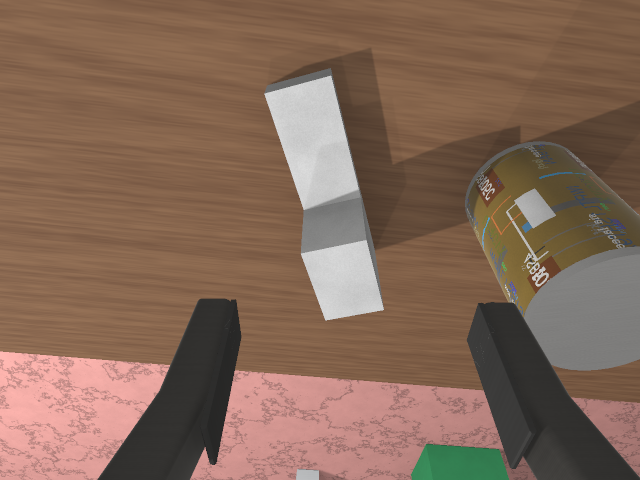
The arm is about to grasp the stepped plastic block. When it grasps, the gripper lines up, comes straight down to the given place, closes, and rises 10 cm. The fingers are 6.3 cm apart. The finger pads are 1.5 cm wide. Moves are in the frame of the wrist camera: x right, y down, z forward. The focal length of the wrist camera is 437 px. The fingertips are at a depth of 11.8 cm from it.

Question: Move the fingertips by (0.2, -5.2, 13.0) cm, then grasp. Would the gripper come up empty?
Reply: Yes.

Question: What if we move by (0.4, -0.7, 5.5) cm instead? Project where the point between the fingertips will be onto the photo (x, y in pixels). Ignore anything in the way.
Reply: (354, 277)

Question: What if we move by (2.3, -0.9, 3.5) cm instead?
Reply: (413, 276)

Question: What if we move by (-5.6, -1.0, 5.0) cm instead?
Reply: (199, 270)
